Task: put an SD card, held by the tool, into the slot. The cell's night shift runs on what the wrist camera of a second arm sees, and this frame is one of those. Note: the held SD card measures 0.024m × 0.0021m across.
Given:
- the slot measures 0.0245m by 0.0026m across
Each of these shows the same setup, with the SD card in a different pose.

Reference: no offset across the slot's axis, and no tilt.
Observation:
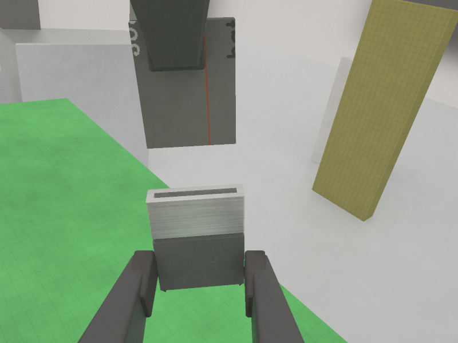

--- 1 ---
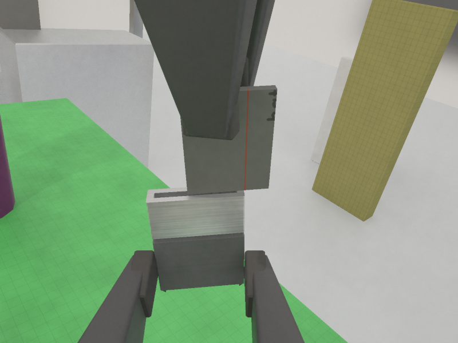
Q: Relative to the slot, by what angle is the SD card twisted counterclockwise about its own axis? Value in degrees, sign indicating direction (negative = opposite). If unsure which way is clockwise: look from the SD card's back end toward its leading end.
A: 1.2
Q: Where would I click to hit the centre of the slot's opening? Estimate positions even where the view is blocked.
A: (195, 192)
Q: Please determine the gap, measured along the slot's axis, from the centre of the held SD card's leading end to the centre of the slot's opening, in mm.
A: 1

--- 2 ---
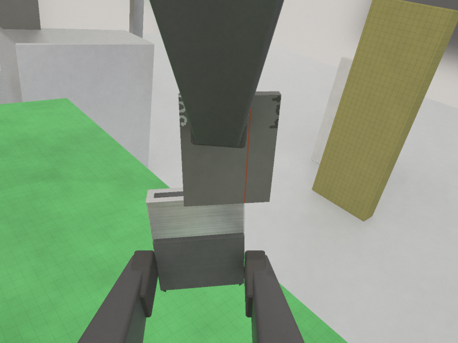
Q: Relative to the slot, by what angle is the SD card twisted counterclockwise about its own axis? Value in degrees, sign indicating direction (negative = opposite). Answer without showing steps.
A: 1.9
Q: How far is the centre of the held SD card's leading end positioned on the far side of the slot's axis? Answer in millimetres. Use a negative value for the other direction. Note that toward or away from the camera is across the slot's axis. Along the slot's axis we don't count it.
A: -7
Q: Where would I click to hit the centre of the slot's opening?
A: (195, 192)
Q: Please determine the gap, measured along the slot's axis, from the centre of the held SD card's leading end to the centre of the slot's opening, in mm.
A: 1

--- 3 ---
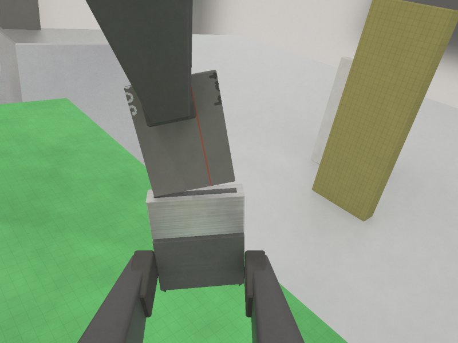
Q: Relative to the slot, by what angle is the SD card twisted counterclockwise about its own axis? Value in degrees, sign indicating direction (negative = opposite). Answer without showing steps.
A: 1.3
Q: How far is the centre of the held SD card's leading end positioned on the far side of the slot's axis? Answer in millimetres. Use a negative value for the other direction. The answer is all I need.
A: 0
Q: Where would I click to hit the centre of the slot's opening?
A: (195, 192)
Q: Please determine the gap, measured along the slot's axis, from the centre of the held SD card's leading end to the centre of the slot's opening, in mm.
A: 2

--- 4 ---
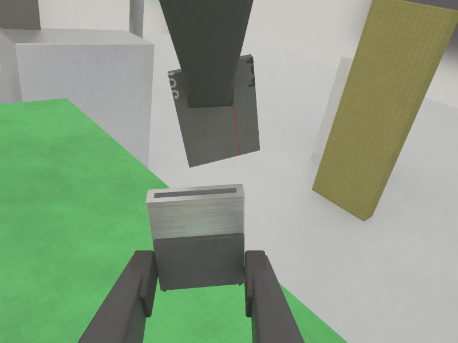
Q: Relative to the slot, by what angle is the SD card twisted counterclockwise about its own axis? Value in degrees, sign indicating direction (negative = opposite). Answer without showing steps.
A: 9.1
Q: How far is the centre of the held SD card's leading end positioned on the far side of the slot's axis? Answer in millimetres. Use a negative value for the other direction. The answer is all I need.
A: 15
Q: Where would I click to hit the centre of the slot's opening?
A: (195, 192)
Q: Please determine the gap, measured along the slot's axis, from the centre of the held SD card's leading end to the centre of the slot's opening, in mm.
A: 3
